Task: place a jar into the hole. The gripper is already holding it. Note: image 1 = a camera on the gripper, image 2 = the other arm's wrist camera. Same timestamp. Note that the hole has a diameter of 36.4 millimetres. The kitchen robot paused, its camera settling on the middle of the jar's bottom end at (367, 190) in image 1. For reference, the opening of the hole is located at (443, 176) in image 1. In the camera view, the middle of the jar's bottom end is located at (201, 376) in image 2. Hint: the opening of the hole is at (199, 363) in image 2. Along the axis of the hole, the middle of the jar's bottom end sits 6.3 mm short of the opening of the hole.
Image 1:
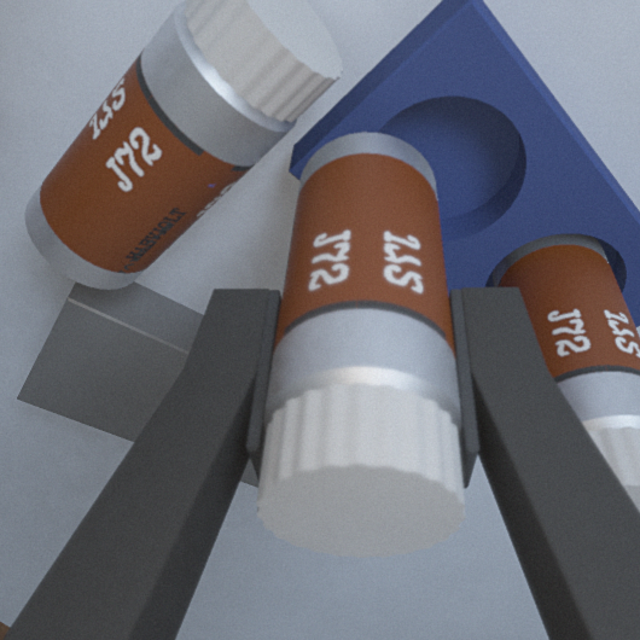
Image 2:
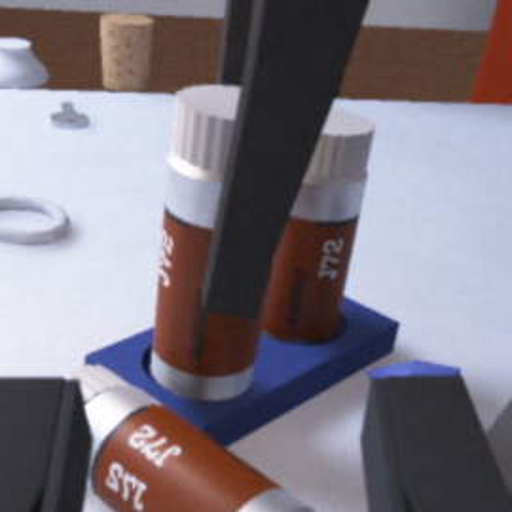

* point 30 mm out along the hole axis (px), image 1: (455, 260)
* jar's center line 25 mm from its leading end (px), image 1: (365, 266)
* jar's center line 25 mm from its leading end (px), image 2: (211, 299)
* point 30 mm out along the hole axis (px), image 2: (207, 274)
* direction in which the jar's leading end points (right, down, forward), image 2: [-0.11, 0.77, 0.62]
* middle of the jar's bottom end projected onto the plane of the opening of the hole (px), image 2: (199, 394)
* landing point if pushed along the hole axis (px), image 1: (367, 175)

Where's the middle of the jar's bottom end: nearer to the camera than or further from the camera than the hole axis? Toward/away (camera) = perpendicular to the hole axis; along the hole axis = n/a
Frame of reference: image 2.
nearer

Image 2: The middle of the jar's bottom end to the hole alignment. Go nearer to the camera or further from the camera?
further

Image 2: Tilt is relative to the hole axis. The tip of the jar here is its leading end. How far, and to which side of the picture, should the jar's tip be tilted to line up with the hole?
2° to the right

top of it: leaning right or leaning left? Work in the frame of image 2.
right
